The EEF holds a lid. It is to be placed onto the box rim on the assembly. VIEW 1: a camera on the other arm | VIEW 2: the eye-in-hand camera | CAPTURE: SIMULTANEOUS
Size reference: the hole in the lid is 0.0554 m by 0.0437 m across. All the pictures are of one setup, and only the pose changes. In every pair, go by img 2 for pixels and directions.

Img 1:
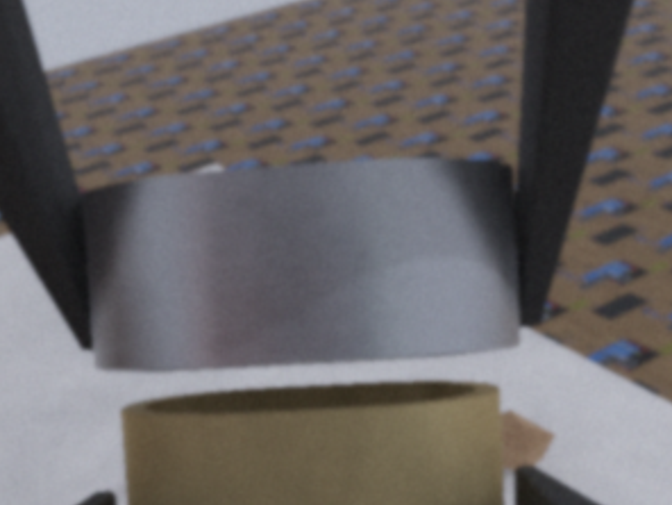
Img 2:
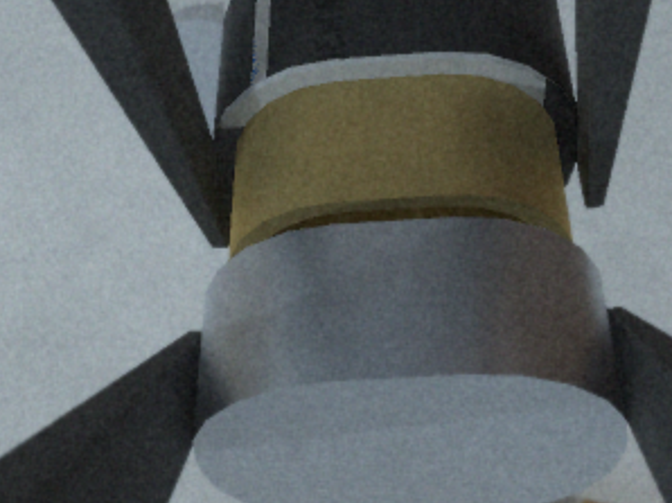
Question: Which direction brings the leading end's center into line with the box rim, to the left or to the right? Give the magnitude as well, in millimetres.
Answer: 0 mm
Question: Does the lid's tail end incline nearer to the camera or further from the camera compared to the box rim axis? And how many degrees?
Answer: 0 degrees
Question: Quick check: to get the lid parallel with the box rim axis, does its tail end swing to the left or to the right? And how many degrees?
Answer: 0 degrees
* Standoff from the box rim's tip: 6 mm

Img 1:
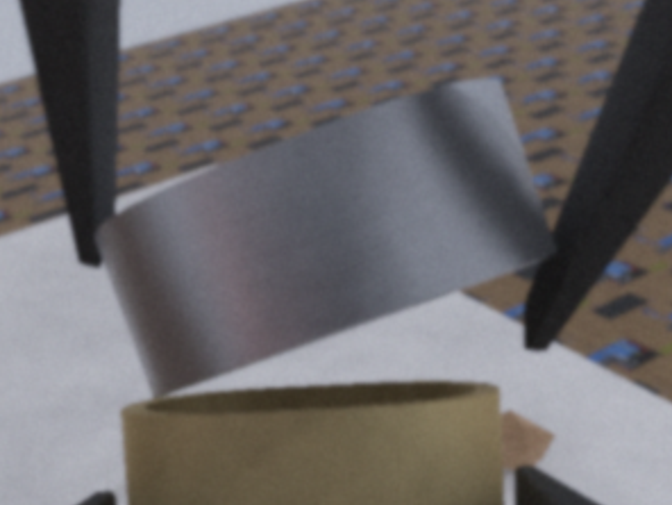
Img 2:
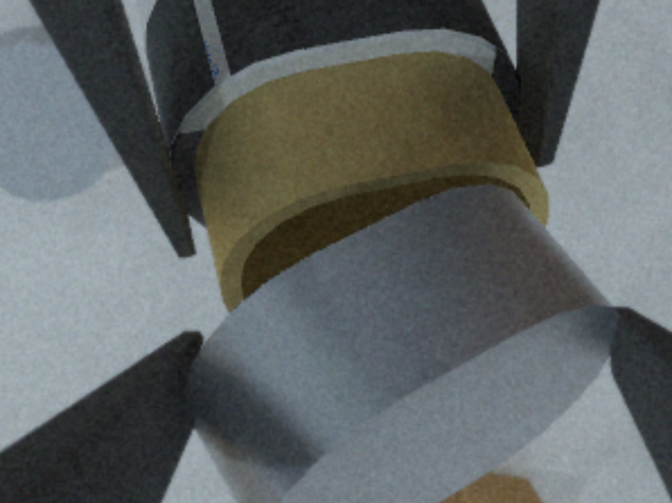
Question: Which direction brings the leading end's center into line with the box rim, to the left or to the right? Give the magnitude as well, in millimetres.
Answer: Right, 7 mm
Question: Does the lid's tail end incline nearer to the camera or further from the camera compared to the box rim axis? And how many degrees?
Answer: Further, 3 degrees
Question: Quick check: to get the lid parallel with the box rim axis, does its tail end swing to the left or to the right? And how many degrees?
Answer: Left, 16 degrees
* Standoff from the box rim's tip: 10 mm

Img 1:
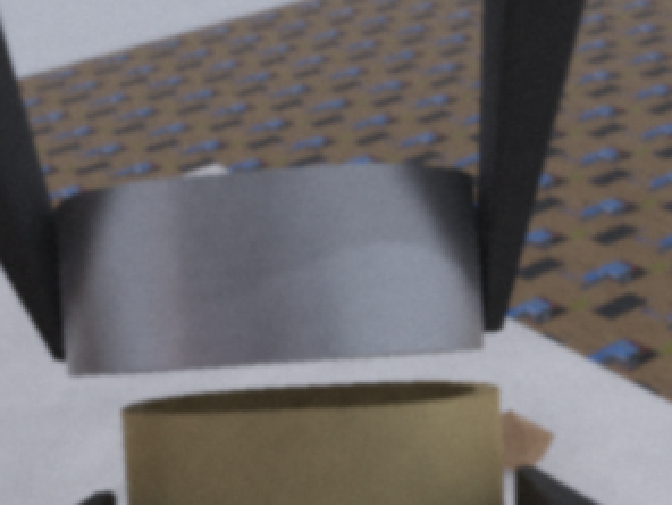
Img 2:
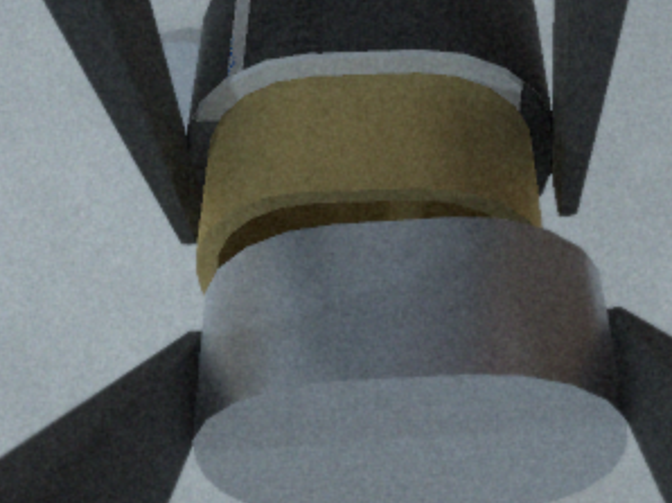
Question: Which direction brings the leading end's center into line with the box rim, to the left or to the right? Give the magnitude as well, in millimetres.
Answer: Left, 5 mm
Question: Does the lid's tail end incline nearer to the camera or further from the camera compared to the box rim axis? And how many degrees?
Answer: Further, 3 degrees
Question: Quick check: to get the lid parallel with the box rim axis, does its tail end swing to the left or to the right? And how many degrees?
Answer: Left, 1 degree
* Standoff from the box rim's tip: 5 mm
